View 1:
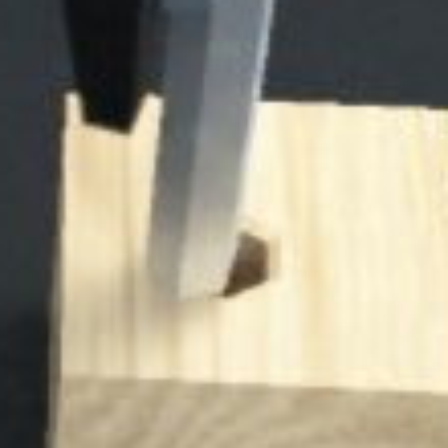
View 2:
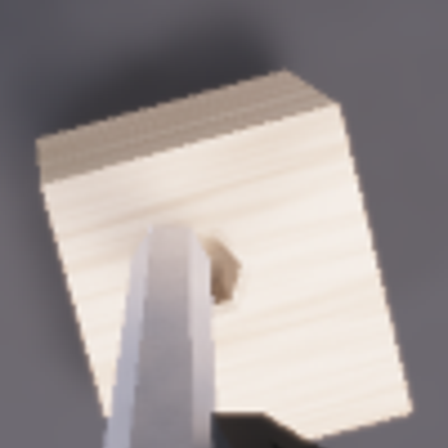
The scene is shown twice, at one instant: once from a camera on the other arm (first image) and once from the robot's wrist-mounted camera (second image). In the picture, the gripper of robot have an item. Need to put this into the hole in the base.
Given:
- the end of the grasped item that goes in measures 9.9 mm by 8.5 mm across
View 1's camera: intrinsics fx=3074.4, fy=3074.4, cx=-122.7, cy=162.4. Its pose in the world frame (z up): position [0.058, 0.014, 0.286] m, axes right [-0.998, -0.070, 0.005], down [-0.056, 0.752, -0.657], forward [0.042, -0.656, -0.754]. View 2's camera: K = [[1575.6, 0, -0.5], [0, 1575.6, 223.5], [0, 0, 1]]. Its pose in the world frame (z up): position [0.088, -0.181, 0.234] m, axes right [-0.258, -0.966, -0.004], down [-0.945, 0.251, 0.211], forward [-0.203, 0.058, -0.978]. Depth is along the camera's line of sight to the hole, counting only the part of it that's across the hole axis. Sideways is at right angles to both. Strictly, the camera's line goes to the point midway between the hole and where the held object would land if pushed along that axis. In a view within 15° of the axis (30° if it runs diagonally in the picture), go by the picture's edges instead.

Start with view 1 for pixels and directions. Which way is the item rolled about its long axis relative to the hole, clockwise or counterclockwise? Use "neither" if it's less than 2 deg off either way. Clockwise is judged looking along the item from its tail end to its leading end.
clockwise
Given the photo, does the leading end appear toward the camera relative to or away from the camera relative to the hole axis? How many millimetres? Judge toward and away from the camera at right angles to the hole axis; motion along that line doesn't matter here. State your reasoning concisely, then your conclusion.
View 1: leading end at [189, 264], hole at [226, 252]
View 2: leading end at [170, 258], hole at [204, 275]
Let g be the gap along the axis, d the offset away from view 1's camera, and s the offset to the right in view 1
s ≈ -3.5 mm
In view 1 it looks -1.8 mm out along the axis: 0.64 g + 0.77 d + 0.01 s = -1.8
In view 2 it looks -2.8 mm across the axis (right is positive): 0.95 d - 0.32 s = -2.8
Solving: g = 2.2 mm, d = -4.1 mm
Final answer: 4.1 mm toward
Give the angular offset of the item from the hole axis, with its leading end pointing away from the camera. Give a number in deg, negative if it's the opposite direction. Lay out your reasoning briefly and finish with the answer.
If it were straight, the item would be seen about 40° from end-on
It's seen about 33° from end-on
Its tail end leans 40 - 33 = 7° toward the camera, so its leading end points away from the camera
Final answer: 7
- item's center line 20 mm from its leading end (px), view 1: [203, 154]
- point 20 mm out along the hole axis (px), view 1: [244, 125]
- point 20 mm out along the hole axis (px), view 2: [225, 317]
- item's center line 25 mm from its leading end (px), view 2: [168, 313]
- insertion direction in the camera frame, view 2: [0.00, -0.21, 0.98]
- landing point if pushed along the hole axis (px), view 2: [169, 254]
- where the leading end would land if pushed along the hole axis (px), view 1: [188, 277]
